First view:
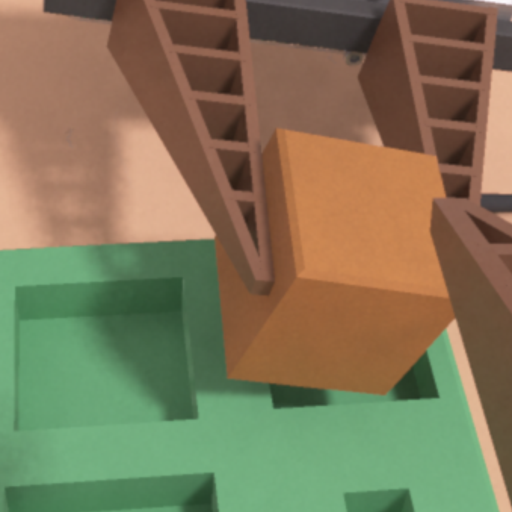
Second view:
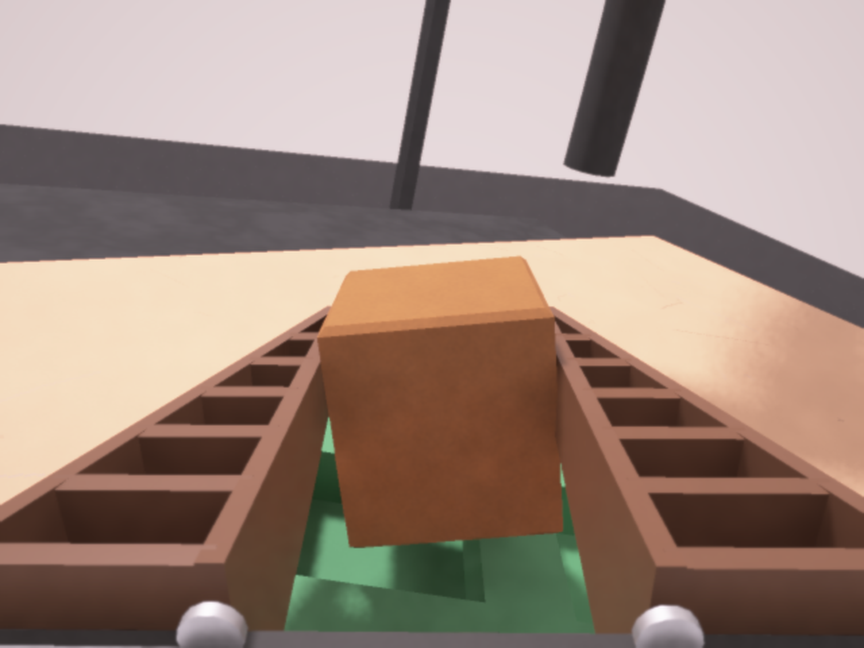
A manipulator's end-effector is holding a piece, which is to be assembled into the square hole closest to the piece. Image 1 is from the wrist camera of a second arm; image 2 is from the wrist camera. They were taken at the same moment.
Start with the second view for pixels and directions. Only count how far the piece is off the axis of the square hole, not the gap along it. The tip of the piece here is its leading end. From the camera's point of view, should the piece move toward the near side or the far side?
Toward the near side.
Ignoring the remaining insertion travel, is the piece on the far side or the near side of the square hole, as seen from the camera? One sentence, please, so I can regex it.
It is on the far side.
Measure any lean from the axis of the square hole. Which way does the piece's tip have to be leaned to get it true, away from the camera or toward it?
Away
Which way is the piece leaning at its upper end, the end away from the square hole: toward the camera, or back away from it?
Back away from it
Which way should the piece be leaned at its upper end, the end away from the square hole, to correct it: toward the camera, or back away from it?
Toward the camera
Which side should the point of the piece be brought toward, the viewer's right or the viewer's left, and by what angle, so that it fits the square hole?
The viewer's left, 17°
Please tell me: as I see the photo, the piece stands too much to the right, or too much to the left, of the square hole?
Too much to the right
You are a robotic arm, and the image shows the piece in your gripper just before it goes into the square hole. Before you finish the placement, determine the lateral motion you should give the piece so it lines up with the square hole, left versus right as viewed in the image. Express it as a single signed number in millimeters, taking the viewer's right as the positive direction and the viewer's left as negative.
-10.8 mm
